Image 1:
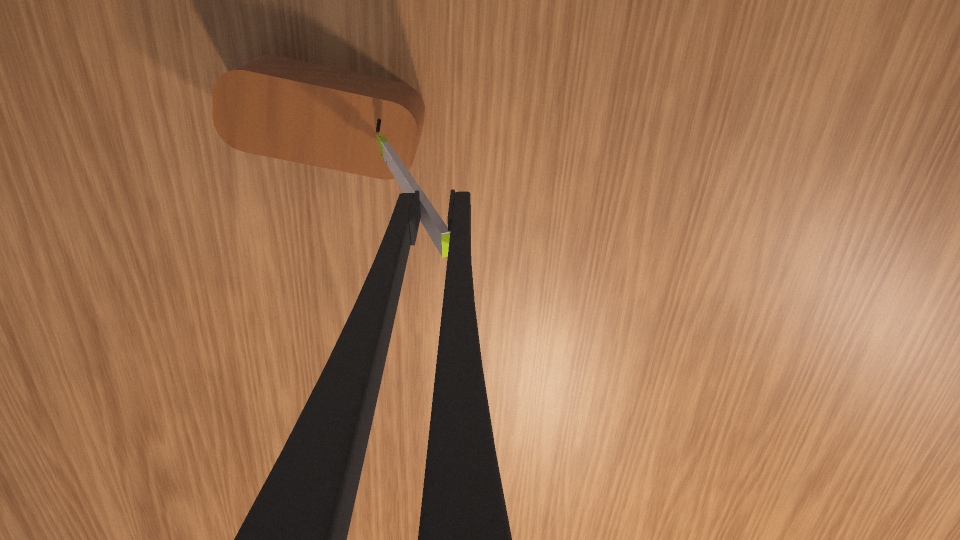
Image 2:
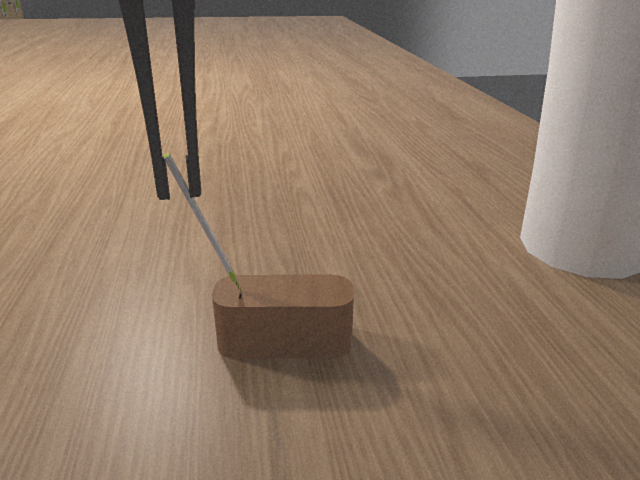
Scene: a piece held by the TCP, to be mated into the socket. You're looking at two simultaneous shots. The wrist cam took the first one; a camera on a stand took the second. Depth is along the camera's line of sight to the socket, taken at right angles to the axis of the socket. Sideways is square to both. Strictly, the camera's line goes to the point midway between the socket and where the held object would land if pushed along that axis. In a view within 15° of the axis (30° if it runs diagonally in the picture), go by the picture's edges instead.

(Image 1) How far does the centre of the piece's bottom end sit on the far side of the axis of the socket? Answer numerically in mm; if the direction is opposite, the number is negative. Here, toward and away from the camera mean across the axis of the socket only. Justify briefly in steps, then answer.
Image 1: tip at [377, 136], socket at [378, 125]
Image 2: tip at [241, 290], socket at [240, 295]
Let g be the gap along the axis, d the offset away from image 1's camera, and s the offset to the right in image 1
s ≈ 1.3 mm
In image 1 it looks 3.3 mm out along the axis: 0.3 g + 0.95 d - 0.01 s = 3.3
In image 2 it looks 2.3 mm out along the axis: 0.83 g + 0.49 d + 0.28 s = 2.3
Solving: g = 0.3 mm, d = 3.4 mm
Answer: 3.4

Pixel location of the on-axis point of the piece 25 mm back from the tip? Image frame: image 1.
[396, 166]

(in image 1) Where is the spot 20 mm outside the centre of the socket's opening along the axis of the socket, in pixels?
[368, 143]

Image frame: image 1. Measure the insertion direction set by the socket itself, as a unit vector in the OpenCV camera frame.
[-0.01, -0.48, 0.87]

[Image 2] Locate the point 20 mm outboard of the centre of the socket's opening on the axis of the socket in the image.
[237, 258]

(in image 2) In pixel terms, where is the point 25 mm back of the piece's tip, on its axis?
[217, 247]

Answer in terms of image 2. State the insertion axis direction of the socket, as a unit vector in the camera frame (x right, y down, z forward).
[-0.01, 0.88, 0.48]

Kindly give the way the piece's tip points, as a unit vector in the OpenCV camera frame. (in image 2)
[0.37, 0.82, 0.44]

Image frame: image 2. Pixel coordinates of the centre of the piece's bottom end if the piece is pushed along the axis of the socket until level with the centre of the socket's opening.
[241, 291]

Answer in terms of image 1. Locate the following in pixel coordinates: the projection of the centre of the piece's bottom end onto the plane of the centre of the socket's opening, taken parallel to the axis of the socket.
[377, 136]
